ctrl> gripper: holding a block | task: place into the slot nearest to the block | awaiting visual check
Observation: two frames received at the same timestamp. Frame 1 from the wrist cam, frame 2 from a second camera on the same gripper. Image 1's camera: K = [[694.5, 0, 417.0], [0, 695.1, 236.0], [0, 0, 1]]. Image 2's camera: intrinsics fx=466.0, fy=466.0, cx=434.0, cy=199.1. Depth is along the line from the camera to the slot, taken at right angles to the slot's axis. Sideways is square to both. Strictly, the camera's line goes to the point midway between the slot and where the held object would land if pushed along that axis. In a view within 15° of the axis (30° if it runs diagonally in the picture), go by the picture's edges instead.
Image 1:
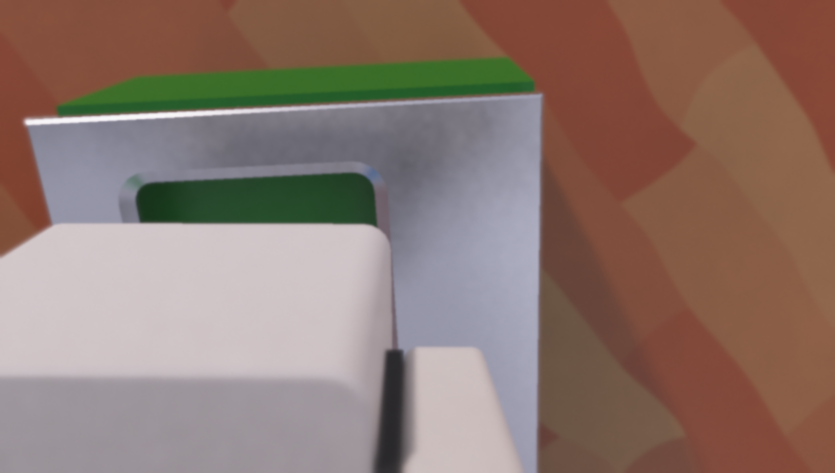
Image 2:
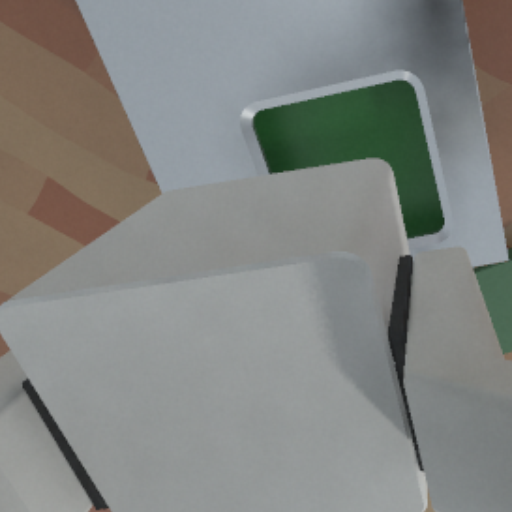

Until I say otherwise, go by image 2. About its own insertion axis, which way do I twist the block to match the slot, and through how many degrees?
Counterclockwise, through 3 degrees.
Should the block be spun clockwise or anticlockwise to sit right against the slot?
anticlockwise
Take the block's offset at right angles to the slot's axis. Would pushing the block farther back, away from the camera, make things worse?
Yes
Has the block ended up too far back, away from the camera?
Yes
